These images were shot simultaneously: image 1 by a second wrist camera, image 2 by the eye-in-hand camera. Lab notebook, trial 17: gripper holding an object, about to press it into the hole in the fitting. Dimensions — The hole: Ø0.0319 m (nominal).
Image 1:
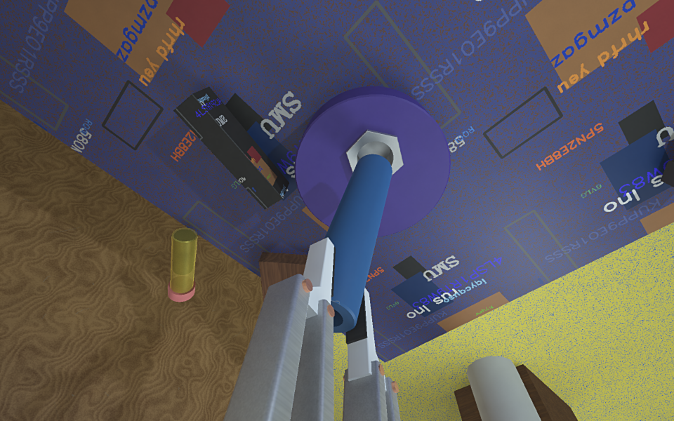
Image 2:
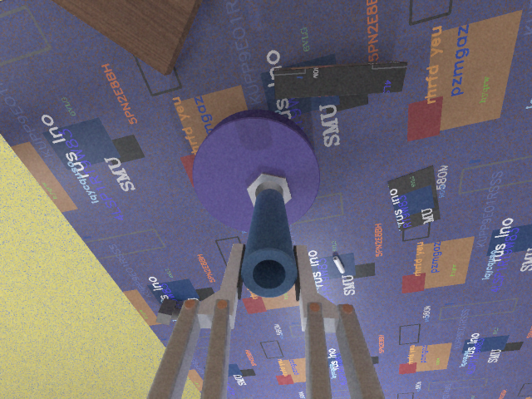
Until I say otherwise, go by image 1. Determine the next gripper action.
Tilt the object's tail end 14° right and 4° closer to the camera, pivoting on its tip. Move the object 2.7 mm right. Then slide it straight in.
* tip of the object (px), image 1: (373, 170)
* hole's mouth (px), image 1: (375, 159)
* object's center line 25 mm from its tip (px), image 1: (368, 187)
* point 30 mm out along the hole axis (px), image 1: (377, 173)
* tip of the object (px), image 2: (269, 202)
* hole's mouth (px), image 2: (269, 193)
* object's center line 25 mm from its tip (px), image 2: (269, 210)
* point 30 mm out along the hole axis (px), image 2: (268, 208)
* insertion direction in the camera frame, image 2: [0.03, -0.51, 0.86]
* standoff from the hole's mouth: 23.4 mm
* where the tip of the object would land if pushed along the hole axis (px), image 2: (270, 191)
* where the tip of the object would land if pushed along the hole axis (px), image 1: (372, 159)
